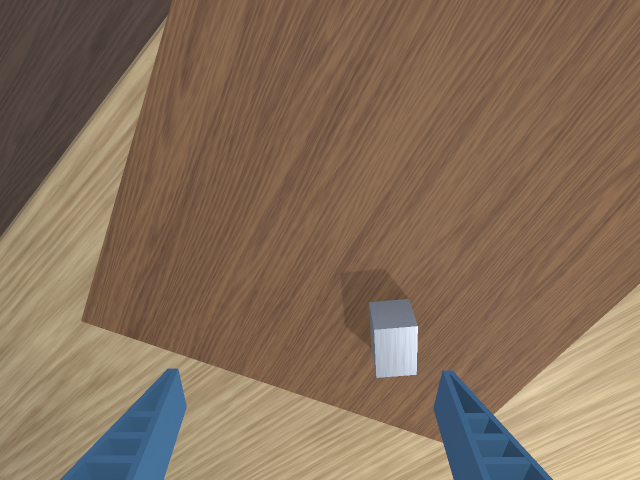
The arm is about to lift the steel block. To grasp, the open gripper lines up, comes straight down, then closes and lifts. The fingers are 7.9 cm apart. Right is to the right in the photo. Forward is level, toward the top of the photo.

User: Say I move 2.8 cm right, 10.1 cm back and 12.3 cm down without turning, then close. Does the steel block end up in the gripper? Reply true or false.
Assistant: false
